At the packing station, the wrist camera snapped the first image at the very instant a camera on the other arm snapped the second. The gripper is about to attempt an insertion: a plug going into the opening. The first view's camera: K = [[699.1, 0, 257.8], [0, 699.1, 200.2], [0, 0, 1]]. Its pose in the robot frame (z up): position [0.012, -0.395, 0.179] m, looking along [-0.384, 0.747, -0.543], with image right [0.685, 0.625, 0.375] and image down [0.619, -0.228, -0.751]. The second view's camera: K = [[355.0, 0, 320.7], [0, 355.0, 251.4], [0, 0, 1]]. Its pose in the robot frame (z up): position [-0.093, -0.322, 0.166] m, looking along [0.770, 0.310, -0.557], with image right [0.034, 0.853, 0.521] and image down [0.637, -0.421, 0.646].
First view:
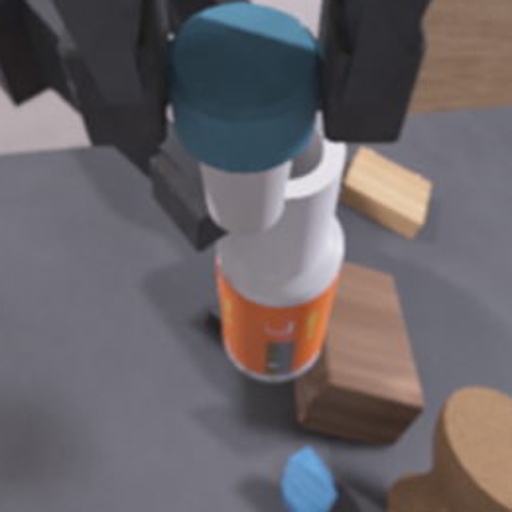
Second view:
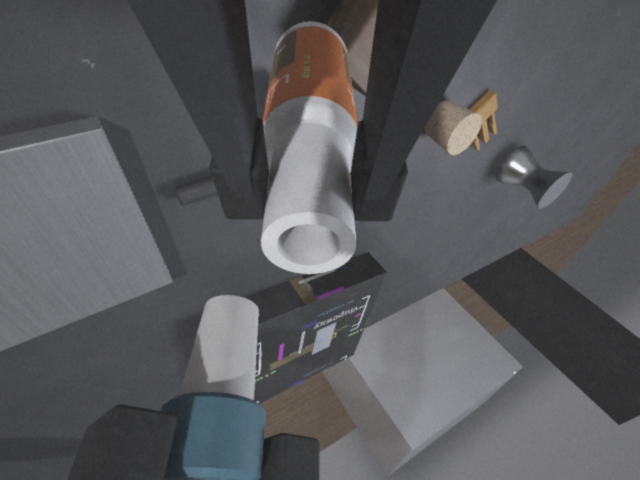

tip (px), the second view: [232, 309]
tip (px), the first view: [245, 201]
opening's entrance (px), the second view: [308, 246]
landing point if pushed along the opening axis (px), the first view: [246, 235]

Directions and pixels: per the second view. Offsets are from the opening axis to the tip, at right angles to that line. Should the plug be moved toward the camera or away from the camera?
toward the camera

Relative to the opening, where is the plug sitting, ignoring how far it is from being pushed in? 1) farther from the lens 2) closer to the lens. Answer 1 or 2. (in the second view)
1
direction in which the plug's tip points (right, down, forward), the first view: [-0.01, 0.52, 0.85]
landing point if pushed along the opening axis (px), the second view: [238, 270]
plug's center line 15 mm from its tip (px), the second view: [220, 381]
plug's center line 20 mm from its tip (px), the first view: [244, 116]
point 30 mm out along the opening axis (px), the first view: [295, 17]
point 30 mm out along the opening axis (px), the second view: [307, 392]
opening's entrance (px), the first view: [286, 148]
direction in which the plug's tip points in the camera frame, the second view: [-0.01, -0.78, 0.63]
